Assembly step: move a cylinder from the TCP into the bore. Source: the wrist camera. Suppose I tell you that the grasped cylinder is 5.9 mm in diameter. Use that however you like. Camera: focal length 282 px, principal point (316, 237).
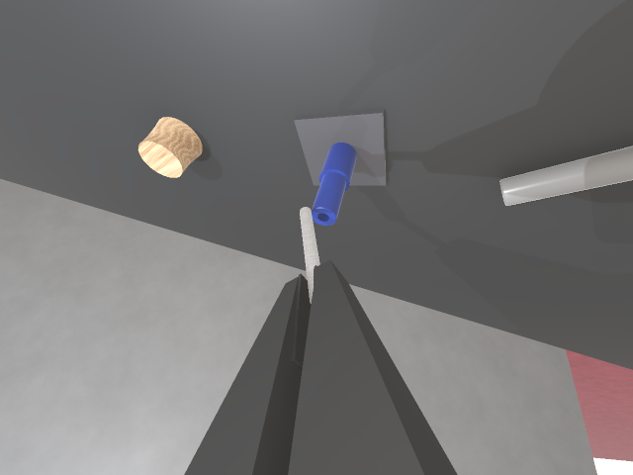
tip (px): (305, 211)
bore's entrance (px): (323, 217)
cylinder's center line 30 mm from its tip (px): (311, 252)
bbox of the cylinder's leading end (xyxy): [299, 206, 311, 216]
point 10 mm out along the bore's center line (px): (318, 232)
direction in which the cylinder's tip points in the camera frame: [-0.11, -0.65, 0.75]
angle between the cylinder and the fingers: 12 degrees
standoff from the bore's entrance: 3.5 mm
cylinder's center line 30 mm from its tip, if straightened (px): (287, 260)
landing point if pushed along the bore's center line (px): (307, 206)

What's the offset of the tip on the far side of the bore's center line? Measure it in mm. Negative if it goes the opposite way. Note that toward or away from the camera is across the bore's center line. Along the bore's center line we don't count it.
-4.0

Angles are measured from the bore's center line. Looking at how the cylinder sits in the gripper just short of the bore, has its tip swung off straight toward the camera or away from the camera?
Its tip has swung 18° away from the camera.

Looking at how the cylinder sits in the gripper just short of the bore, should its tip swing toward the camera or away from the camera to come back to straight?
Its tip should swing 18° toward the camera.

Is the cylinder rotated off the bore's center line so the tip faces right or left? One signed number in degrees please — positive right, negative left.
-17

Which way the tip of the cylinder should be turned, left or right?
It should be turned to the right.

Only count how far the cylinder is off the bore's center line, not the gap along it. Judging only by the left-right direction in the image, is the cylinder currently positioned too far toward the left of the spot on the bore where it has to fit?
Yes

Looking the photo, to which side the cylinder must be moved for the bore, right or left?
Right
